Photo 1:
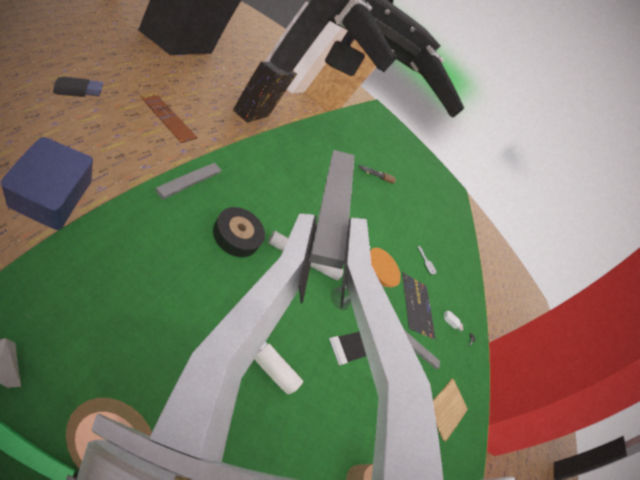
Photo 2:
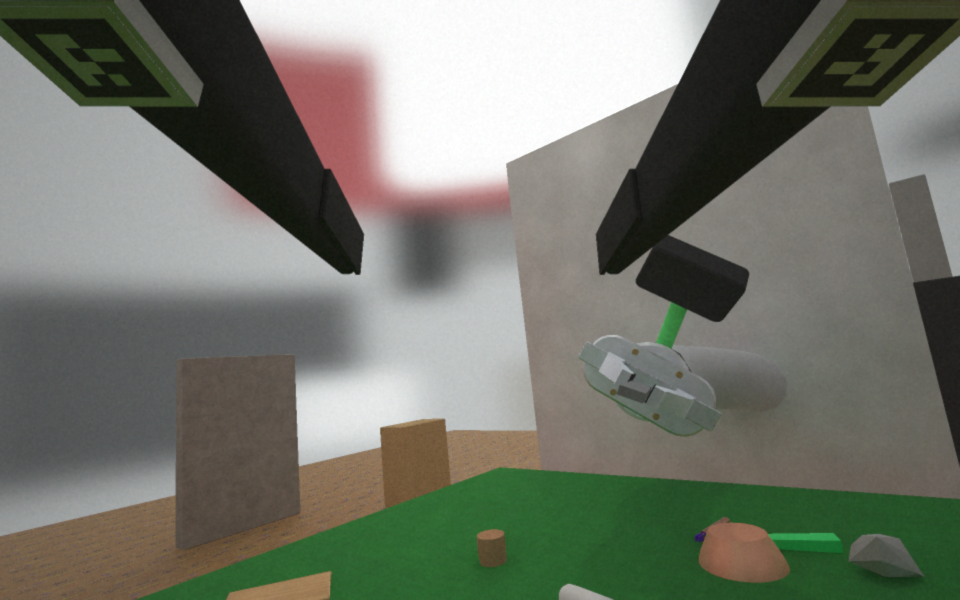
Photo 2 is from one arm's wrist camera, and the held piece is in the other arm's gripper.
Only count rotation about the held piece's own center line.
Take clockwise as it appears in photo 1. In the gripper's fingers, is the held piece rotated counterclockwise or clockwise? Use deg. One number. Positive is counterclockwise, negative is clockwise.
-11

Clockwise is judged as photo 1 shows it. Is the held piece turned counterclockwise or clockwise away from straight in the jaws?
Clockwise
